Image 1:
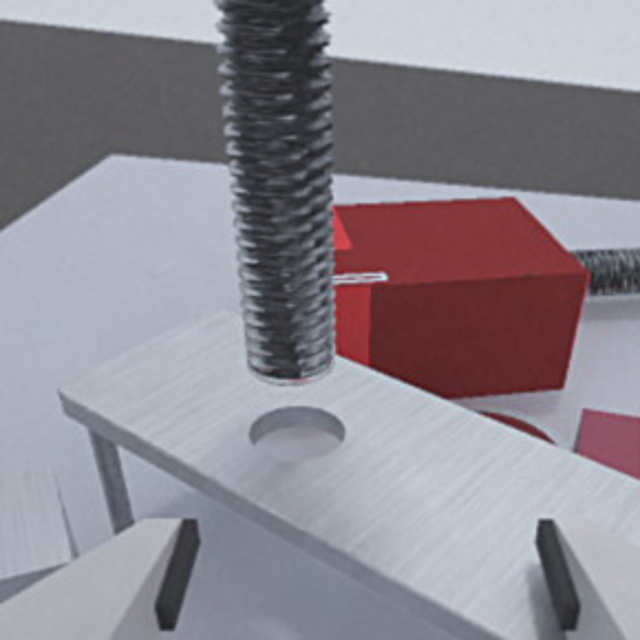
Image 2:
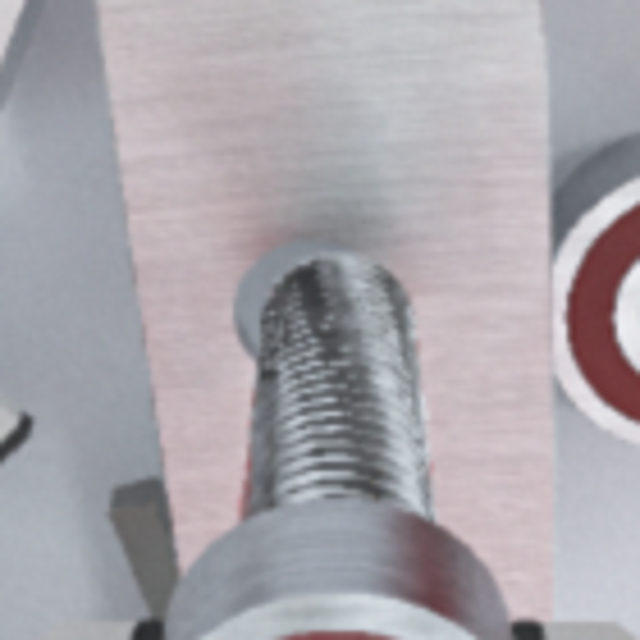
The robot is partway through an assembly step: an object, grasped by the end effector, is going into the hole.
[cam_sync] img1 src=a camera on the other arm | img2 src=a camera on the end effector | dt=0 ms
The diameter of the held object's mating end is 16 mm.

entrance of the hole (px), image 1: (297, 432)
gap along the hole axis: 11 mm
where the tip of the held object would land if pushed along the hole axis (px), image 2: (337, 280)
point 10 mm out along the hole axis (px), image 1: (295, 384)
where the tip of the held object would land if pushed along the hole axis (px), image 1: (293, 417)
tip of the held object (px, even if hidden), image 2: (337, 320)

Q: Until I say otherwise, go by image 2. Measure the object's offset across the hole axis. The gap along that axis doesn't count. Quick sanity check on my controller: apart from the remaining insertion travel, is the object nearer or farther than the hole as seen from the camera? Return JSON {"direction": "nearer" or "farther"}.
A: {"direction": "nearer"}

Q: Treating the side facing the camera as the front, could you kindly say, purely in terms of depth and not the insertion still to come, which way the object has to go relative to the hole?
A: Toward the back
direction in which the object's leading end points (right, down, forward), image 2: [0.00, -0.57, 0.82]

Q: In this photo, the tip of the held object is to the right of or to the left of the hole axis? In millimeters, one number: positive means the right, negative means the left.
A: +3

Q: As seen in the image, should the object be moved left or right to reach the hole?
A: Left
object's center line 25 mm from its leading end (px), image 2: (337, 431)
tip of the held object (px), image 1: (290, 365)
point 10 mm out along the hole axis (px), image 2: (311, 351)

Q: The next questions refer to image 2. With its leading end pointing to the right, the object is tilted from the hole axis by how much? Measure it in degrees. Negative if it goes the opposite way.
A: 0.0

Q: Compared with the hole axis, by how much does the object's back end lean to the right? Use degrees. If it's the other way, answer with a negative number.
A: 0.0
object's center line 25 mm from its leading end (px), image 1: (283, 222)
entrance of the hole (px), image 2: (312, 313)
